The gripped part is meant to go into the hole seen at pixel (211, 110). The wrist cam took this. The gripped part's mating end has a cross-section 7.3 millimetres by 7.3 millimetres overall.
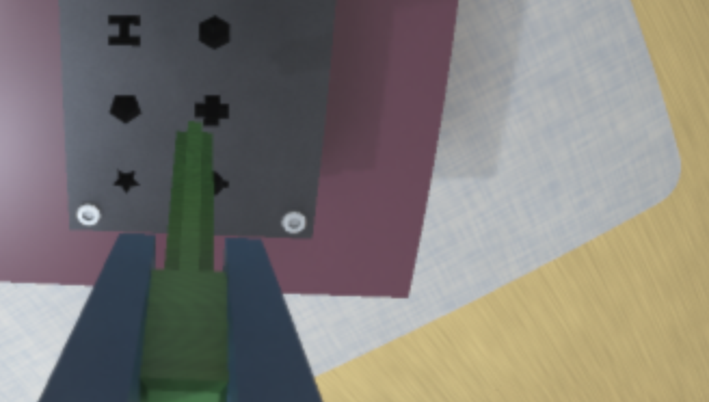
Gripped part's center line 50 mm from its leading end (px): [188, 279]

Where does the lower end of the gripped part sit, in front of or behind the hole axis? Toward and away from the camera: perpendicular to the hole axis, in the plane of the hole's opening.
In front
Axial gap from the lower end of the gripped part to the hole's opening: 33.3 mm
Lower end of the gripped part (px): [194, 137]
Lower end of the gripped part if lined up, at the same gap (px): [211, 167]

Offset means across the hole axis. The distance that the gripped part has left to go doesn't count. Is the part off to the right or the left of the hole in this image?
The left

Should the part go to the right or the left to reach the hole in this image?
The right
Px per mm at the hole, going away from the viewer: 3.8

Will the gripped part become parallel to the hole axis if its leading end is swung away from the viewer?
Yes
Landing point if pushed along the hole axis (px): [197, 85]
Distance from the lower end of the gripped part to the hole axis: 7.5 mm
